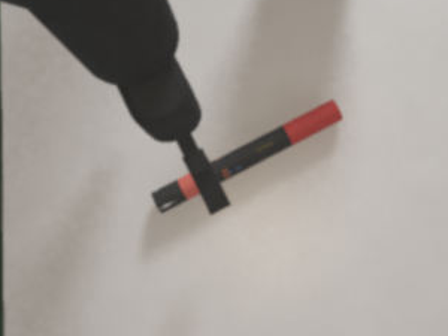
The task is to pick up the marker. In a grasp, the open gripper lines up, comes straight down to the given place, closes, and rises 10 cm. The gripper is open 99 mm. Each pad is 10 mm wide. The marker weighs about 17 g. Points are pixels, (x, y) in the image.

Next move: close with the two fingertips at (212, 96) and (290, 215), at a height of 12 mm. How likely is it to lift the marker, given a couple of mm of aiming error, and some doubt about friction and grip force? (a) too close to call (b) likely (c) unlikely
a
